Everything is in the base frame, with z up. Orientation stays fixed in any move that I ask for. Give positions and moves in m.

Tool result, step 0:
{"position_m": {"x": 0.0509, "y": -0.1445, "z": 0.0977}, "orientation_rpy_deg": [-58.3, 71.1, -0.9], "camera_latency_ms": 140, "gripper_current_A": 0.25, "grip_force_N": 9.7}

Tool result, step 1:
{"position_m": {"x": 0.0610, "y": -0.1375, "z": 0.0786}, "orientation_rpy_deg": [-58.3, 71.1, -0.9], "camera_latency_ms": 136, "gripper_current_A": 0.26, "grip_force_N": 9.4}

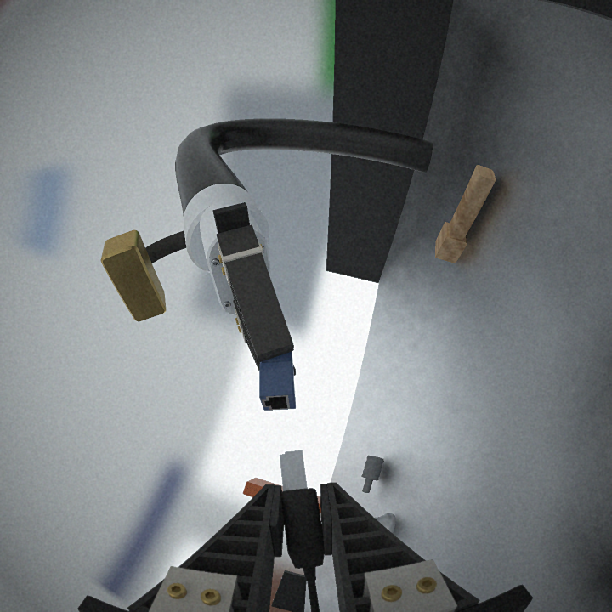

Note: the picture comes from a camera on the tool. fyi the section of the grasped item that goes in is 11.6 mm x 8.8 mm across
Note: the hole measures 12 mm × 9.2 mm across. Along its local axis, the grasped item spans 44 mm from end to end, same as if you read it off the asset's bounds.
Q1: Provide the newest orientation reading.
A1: [-58.3, 71.1, -0.9]

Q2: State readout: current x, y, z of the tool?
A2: {"x": 0.0610, "y": -0.1375, "z": 0.0786}
